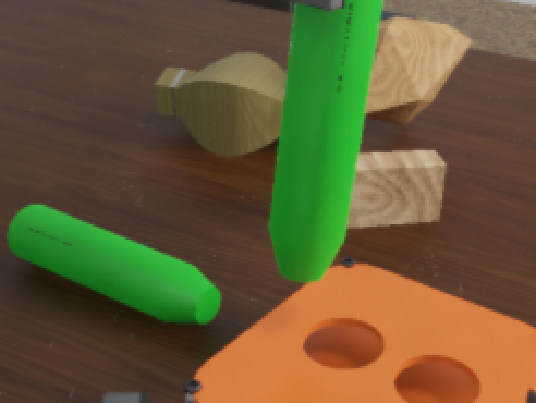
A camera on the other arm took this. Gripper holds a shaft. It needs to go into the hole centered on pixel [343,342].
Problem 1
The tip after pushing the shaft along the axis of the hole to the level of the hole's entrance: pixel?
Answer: (300, 335)
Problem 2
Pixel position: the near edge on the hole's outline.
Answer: (343, 369)
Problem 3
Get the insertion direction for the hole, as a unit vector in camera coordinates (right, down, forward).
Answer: [-0.07, 0.83, 0.56]
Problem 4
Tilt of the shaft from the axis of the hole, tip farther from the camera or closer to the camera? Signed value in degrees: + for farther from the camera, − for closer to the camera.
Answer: -8.5
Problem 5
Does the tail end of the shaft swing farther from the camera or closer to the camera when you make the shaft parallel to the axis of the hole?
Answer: closer
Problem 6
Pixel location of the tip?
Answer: (301, 272)
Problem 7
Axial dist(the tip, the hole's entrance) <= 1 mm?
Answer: no
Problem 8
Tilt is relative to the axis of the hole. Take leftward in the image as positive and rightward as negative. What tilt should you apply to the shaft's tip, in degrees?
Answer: -6.3°
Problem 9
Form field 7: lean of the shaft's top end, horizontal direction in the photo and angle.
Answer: Right, 6.3°
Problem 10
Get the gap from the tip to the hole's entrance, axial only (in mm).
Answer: 27.1
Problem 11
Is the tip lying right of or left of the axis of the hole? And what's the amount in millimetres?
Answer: 15.4 mm left
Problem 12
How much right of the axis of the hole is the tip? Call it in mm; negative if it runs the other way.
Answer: -15.4
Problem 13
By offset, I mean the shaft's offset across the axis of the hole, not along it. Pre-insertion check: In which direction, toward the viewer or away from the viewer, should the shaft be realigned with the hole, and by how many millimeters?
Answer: Toward the viewer, 3.4 mm
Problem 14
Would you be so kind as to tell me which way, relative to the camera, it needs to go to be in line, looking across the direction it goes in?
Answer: Toward the camera
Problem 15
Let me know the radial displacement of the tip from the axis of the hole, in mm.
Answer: 15.8
